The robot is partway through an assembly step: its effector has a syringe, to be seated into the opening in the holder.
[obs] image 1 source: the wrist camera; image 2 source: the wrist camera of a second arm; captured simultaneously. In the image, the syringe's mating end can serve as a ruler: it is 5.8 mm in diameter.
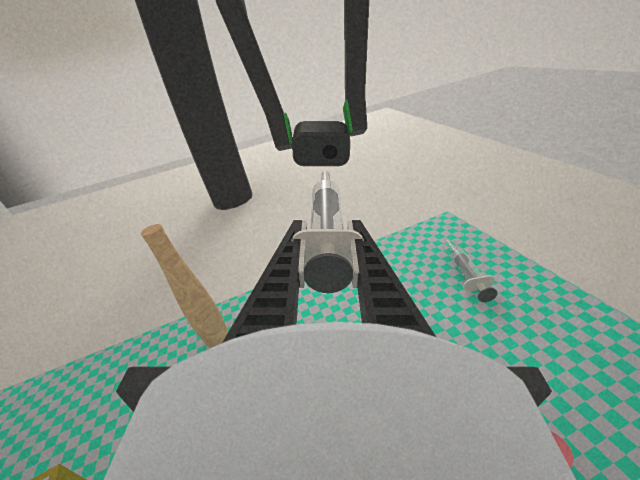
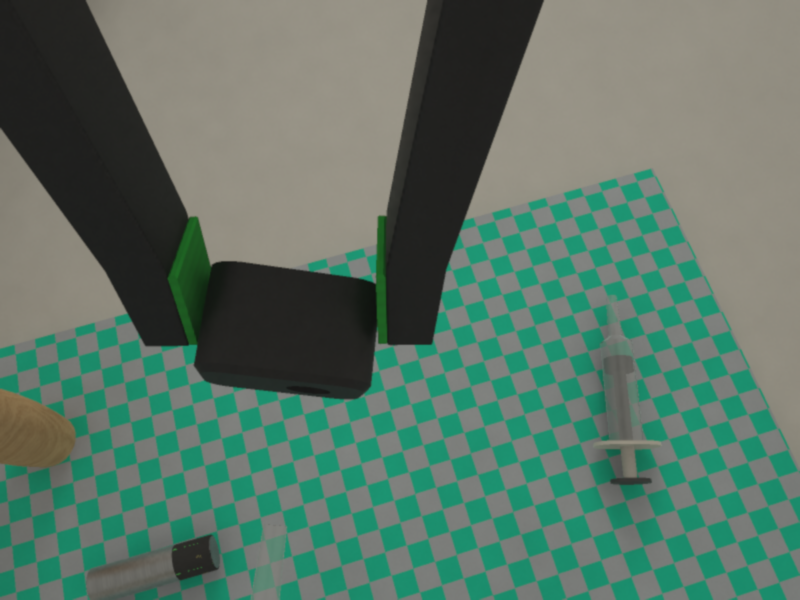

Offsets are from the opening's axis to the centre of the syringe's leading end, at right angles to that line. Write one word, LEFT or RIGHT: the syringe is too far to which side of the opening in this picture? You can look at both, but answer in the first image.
LEFT

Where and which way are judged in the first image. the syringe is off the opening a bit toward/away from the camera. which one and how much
away, 1.6 mm

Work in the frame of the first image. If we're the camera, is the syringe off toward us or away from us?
away from us

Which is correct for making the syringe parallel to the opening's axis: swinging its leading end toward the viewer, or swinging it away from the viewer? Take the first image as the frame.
Toward

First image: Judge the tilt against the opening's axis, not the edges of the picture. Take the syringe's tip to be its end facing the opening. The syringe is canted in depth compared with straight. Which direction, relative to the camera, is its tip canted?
Away from the camera

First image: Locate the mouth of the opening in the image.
(329, 152)

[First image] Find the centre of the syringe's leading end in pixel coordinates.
(325, 174)

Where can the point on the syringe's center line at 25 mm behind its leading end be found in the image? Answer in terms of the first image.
(326, 195)

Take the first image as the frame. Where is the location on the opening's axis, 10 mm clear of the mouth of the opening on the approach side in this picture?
(330, 158)

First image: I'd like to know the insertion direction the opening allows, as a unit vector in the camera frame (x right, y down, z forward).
[0.00, -0.62, 0.78]

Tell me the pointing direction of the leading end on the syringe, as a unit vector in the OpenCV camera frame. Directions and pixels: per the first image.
[0.00, -0.58, 0.82]

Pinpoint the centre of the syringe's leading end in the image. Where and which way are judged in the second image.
(275, 525)

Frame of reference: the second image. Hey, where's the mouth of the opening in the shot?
(308, 390)

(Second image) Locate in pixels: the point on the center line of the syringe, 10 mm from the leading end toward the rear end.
(268, 578)

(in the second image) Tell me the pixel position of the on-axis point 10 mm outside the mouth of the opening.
(302, 437)

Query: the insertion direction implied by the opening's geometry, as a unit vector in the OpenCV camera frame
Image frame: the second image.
[0.09, -0.95, 0.28]

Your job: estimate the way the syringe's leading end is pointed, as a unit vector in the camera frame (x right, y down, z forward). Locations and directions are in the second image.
[0.08, -0.94, 0.34]

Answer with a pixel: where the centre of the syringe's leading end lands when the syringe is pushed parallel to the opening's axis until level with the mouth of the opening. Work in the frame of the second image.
(293, 389)

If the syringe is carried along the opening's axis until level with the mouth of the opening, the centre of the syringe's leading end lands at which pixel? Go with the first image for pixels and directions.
(324, 154)

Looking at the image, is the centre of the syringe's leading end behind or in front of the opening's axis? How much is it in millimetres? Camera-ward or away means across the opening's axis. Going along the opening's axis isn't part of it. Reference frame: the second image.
Behind, 1.7 mm
